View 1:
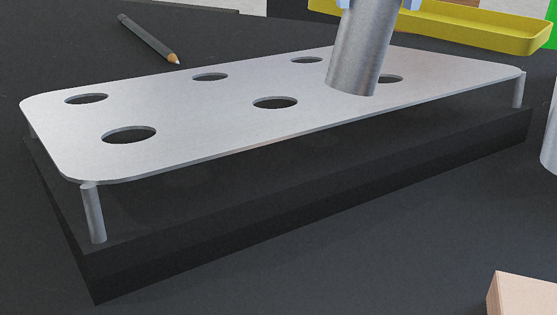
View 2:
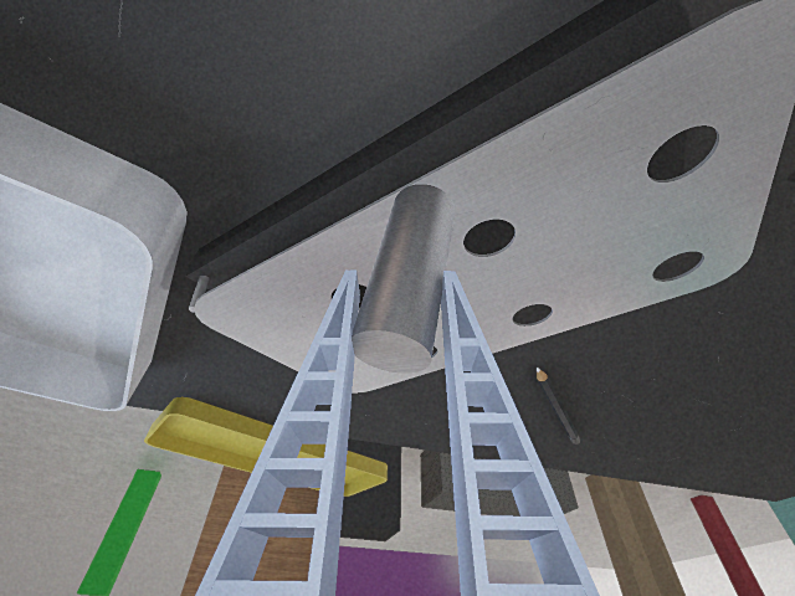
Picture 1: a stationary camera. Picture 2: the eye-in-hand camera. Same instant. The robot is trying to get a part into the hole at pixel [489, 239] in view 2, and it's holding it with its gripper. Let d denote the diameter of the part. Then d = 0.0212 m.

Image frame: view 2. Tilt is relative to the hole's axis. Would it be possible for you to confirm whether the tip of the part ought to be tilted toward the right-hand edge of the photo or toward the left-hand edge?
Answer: It ought to be tilted toward the left-hand edge.
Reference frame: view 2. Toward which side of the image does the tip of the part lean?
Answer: Right
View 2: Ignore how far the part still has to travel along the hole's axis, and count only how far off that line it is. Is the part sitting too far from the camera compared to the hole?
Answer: No
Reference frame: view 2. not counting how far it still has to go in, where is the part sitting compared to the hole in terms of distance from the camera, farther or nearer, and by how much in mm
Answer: nearer, 35.0 mm
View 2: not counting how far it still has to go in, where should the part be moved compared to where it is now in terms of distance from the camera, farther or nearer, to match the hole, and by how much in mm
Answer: farther, 35.0 mm
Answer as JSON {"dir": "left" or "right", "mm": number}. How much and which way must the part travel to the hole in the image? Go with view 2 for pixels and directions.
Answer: {"dir": "right", "mm": 21.0}
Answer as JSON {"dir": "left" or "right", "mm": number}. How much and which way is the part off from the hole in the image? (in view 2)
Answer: {"dir": "left", "mm": 21.0}
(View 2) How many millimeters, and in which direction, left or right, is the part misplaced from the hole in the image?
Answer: 21.0 mm, left
